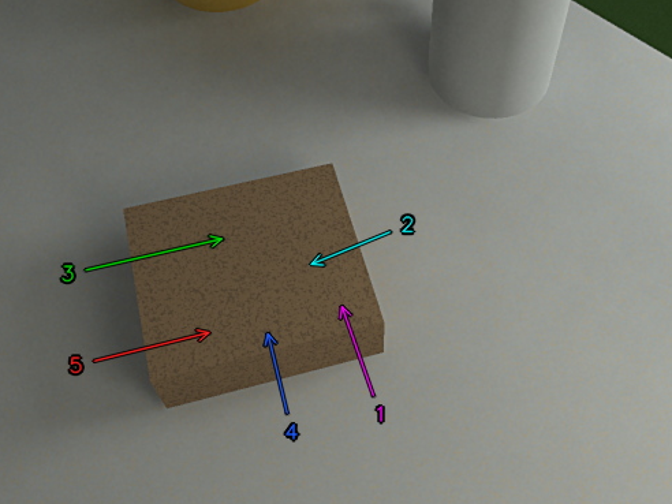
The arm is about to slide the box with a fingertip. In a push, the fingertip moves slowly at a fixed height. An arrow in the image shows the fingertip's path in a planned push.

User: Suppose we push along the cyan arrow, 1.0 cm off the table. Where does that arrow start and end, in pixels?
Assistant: From (390, 231) to (311, 264)

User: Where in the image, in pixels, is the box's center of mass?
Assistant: (253, 280)

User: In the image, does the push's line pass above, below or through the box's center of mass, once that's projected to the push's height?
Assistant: Through it

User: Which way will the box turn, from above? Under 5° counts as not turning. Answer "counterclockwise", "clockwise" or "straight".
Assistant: straight
